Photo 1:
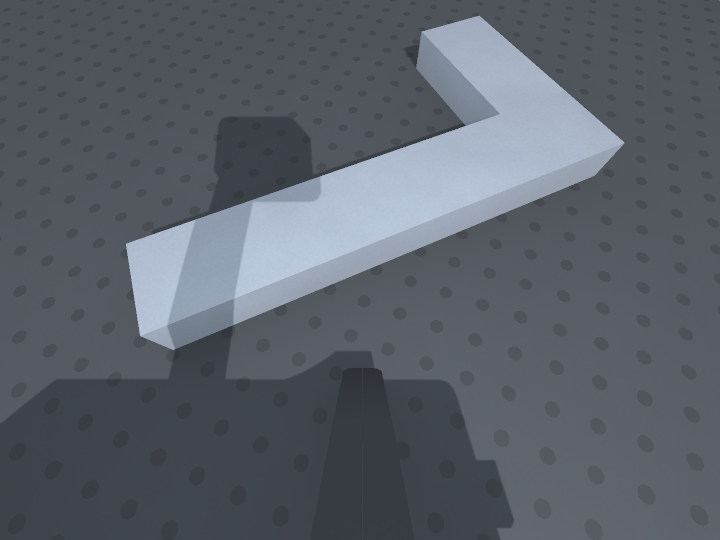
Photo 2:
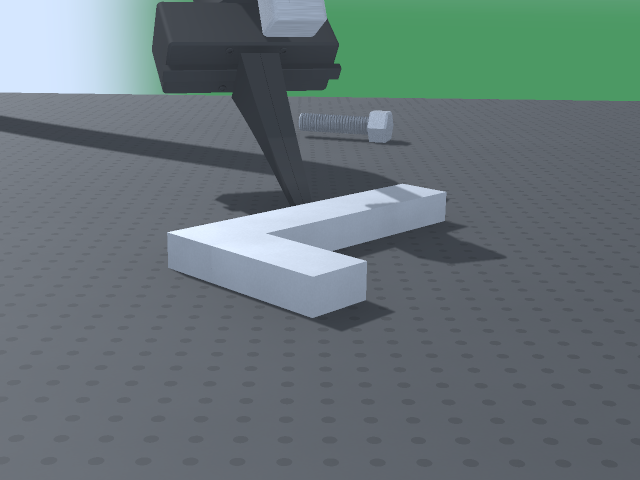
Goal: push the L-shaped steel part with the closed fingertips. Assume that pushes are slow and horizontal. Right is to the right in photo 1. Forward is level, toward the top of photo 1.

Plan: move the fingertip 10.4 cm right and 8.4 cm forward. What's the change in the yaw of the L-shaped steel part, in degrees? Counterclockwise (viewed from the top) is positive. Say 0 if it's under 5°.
0

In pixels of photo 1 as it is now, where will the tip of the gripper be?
[630, 148]
